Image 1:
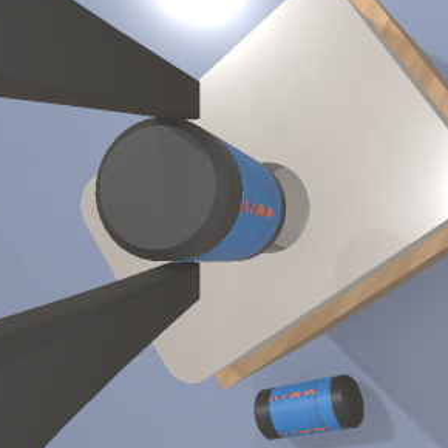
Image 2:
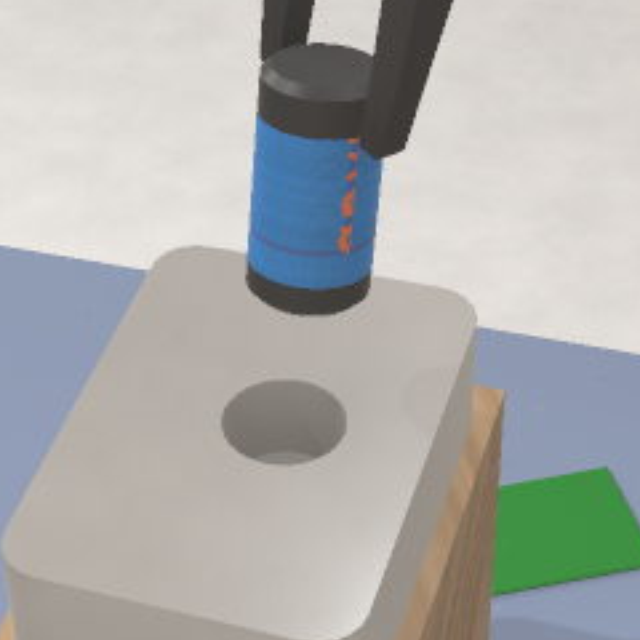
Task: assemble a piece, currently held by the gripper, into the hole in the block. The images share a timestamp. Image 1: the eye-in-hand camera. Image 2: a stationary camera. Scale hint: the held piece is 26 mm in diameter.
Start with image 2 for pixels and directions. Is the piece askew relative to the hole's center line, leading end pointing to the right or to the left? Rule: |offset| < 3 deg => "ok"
Left
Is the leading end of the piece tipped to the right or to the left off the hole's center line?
Left
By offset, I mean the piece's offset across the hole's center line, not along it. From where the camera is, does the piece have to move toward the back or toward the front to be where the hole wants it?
front
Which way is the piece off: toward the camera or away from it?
Away from the camera, 4 mm.
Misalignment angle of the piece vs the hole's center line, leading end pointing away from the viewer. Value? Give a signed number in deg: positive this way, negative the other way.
-10
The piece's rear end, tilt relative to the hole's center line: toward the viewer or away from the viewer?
Away
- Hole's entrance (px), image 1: (266, 207)
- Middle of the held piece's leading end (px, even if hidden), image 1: (236, 209)
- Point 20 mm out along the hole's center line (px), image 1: (237, 208)
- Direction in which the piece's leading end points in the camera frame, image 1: [0.32, 0.07, 0.94]
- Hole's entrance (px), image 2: (283, 421)
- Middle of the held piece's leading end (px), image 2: (307, 289)
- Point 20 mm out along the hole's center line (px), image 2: (282, 352)
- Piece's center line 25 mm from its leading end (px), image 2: (315, 184)
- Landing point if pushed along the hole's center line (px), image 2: (308, 409)
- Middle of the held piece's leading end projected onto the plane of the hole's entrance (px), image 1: (286, 208)
